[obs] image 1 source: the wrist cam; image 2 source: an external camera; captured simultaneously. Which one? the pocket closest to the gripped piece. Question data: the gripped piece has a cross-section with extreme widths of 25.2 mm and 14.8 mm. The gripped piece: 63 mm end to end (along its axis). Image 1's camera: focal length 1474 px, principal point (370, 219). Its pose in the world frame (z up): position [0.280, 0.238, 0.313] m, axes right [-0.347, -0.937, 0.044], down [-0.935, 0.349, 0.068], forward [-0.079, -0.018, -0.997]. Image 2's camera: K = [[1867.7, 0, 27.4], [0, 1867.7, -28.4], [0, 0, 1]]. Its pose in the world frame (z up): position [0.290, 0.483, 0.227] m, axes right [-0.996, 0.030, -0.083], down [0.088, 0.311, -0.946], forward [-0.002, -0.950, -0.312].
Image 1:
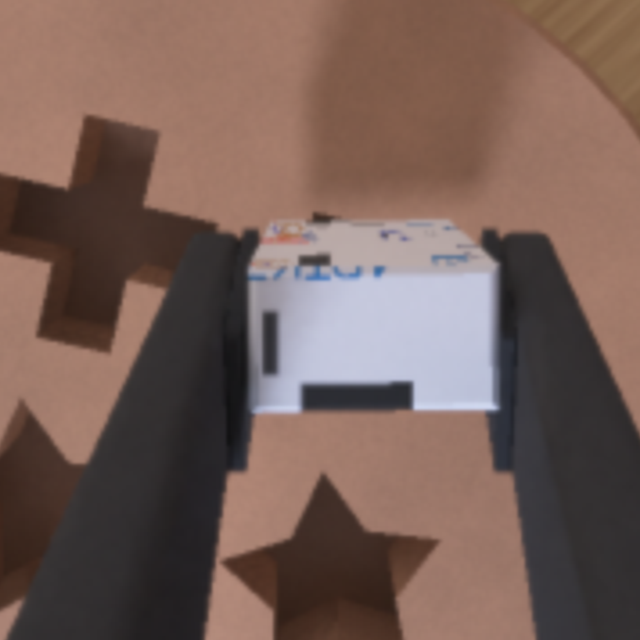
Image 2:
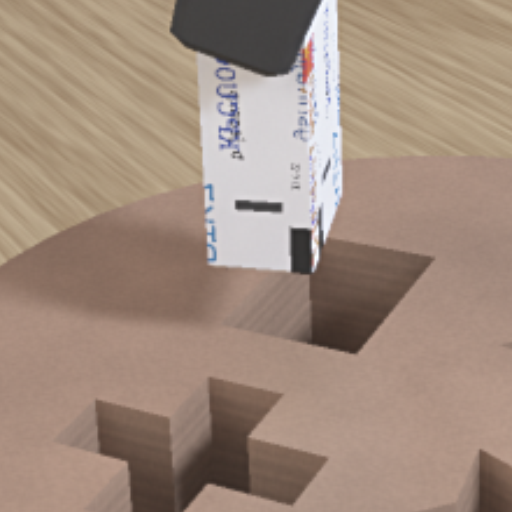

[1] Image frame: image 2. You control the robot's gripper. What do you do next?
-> Turn the gripped piece 14 degrees clockwise, as seen from its rear end. Move the gripped piece 7.3 mm to the right and 5.1 mm away from the viewer. Then push it straight in.
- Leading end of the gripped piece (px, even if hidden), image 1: (360, 271)
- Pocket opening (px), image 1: (399, 303)
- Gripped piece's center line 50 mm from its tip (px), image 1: (370, 321)
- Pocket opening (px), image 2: (330, 290)
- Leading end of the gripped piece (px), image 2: (277, 232)
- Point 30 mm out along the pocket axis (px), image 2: (323, 105)
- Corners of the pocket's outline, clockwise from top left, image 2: (307, 233), (435, 257), (356, 354), (219, 324)
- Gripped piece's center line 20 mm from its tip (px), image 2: (272, 106)
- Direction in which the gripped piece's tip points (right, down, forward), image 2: [0.08, 0.94, 0.33]
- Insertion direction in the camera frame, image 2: [0.08, 0.95, 0.31]
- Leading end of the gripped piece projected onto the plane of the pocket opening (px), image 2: (281, 307)
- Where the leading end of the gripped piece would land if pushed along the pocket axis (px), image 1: (357, 263)

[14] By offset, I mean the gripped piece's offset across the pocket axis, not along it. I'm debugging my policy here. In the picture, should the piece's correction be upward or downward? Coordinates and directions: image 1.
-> Downward

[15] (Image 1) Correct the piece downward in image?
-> Yes
